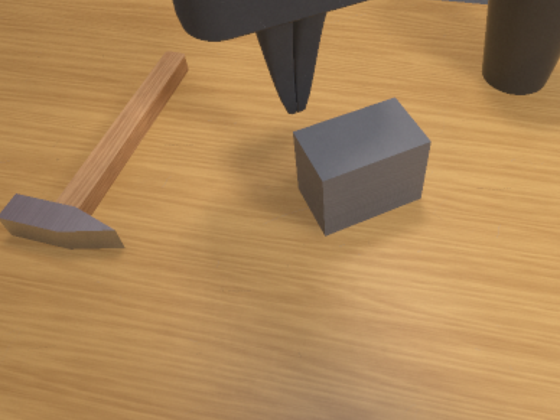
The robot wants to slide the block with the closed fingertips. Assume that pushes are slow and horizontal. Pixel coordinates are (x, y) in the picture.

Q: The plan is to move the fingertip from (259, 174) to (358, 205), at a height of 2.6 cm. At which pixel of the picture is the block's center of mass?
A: (360, 166)

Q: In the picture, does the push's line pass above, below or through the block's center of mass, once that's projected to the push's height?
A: Below it

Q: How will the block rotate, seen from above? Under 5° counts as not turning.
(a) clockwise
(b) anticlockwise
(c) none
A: b
